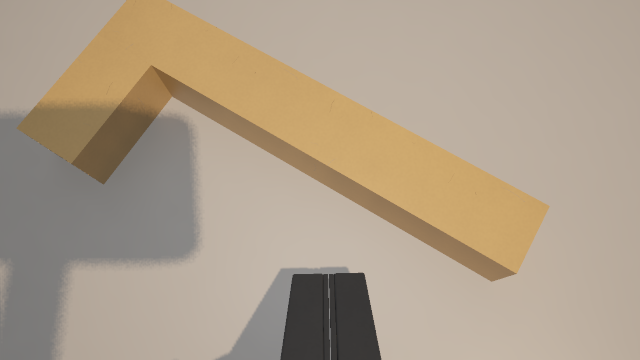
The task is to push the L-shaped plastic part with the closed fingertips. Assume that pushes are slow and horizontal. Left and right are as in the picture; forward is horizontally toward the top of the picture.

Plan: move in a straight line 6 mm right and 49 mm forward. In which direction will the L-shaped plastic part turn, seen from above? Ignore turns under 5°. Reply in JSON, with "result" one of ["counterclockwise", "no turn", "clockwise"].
{"result": "counterclockwise"}

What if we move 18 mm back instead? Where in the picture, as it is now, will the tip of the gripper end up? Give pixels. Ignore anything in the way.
[329, 358]
